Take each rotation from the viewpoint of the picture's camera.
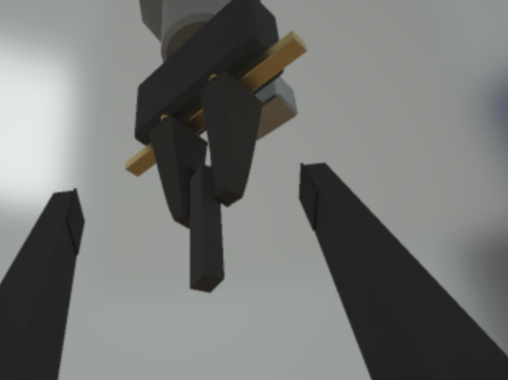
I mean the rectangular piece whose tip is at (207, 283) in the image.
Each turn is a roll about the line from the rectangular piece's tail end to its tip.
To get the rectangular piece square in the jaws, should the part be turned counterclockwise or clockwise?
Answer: Clockwise
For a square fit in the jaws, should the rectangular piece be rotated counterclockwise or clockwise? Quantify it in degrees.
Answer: 22° clockwise
